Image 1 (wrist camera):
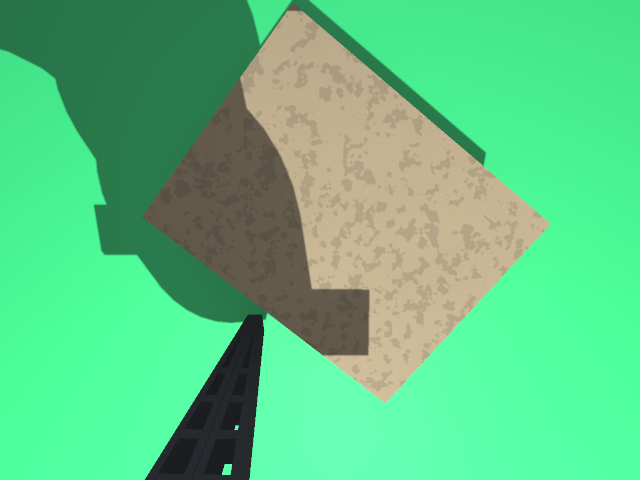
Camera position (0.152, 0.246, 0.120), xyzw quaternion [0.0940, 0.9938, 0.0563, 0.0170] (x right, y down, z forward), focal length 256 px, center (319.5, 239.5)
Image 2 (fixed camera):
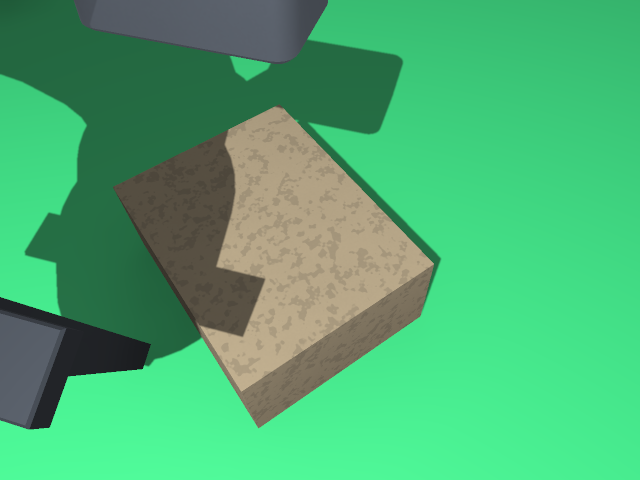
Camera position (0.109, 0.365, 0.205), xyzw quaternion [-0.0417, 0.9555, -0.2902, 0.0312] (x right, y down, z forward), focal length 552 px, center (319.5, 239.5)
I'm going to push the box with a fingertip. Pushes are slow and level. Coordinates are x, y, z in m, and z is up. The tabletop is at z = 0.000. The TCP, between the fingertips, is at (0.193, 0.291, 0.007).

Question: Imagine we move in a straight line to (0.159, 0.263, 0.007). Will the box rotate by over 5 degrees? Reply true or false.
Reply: false

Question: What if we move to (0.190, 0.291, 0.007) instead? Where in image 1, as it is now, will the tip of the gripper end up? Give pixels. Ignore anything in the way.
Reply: (263, 321)

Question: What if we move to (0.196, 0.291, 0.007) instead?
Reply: (249, 323)
